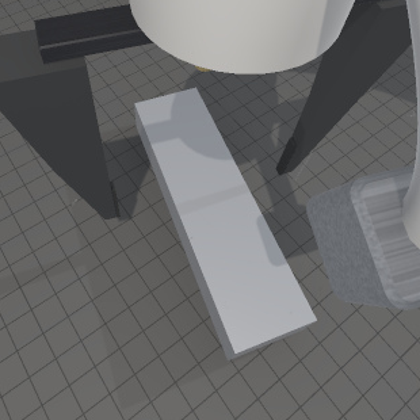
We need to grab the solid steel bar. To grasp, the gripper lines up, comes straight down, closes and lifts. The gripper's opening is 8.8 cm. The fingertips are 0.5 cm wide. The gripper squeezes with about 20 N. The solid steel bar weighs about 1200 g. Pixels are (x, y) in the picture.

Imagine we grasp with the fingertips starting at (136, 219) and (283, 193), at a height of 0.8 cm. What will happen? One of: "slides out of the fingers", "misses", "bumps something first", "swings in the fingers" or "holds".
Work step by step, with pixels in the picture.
Way in: clear.
The fingers overlap it by 1.6 cm from their tips.
Width at the pads: 4.2 cm
Once gripped, the pads press on it about 10° from head-on.
Weight: about 1200 g
Center of mass: (209, 205), 0.1 cm horizontally from the middle of where it's gripped
The pads can hold that.
Answer: holds
